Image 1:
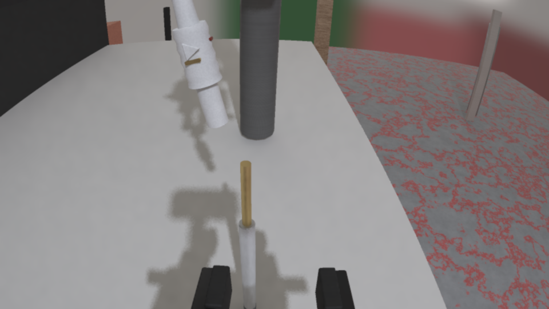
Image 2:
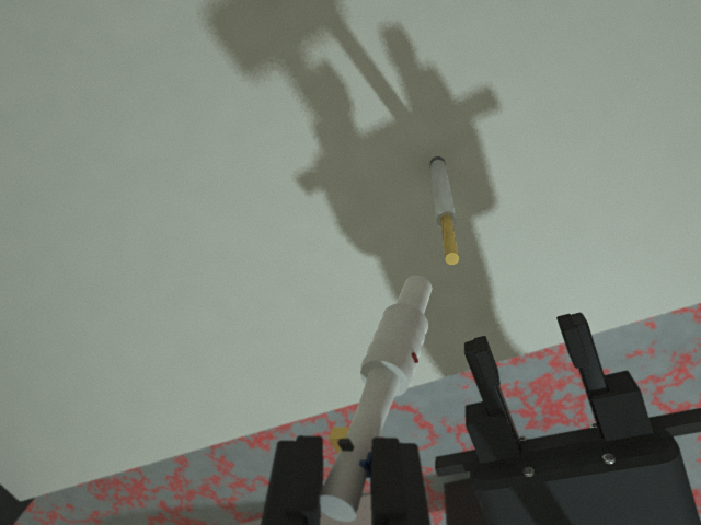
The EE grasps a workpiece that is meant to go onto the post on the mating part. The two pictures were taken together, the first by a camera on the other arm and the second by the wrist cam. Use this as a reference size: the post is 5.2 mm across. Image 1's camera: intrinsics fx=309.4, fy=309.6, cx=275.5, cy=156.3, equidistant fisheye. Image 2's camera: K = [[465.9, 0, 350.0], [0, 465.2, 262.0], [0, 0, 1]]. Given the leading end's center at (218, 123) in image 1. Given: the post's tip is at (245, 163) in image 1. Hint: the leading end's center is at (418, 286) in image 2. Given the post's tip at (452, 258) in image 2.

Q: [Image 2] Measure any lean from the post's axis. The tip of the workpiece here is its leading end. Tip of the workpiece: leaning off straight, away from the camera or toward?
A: Toward
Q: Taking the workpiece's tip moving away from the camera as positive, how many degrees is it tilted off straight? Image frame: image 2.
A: -4°
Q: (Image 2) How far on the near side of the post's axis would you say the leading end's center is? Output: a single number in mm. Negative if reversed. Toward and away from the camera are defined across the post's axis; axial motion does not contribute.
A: -0.2
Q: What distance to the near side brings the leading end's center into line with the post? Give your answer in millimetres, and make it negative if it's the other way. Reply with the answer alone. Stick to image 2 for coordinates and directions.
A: 0.2
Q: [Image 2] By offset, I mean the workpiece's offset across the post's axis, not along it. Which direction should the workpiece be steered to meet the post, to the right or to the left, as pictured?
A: It should be steered to the right.
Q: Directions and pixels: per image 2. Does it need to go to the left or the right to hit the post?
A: right
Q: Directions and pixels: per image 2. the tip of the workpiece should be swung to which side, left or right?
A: left
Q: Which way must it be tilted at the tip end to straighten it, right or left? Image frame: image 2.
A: left
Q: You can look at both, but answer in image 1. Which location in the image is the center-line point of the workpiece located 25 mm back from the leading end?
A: (201, 70)
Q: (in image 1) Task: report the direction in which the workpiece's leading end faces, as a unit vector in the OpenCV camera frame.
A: [0.19, 0.81, 0.55]
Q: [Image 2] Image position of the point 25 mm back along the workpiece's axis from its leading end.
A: (401, 332)
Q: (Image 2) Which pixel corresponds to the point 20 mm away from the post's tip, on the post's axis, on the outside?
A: (456, 285)
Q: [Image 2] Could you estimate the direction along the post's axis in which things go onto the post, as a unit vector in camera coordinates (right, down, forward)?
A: [0.12, -0.45, 0.88]
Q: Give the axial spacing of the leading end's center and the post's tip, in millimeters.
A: 18.5 mm
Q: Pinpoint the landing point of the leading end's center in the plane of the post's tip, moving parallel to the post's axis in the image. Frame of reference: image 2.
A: (418, 262)
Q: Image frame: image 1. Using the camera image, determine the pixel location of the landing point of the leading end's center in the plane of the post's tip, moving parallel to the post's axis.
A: (220, 158)
